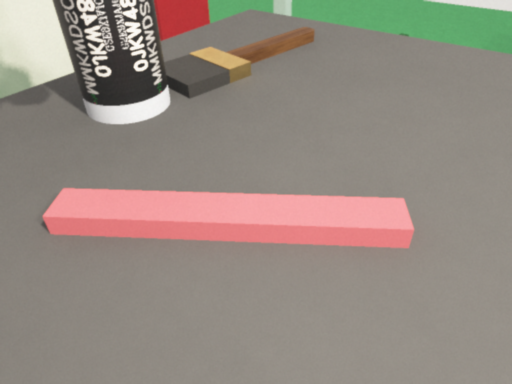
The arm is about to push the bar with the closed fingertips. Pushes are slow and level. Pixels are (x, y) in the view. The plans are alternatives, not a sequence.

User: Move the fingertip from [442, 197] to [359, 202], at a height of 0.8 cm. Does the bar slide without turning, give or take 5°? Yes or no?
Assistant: Yes

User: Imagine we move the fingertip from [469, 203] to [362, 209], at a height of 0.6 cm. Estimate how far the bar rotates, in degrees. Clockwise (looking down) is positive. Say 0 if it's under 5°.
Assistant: 0

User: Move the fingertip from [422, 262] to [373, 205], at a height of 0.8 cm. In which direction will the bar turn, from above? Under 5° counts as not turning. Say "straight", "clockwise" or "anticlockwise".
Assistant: anticlockwise
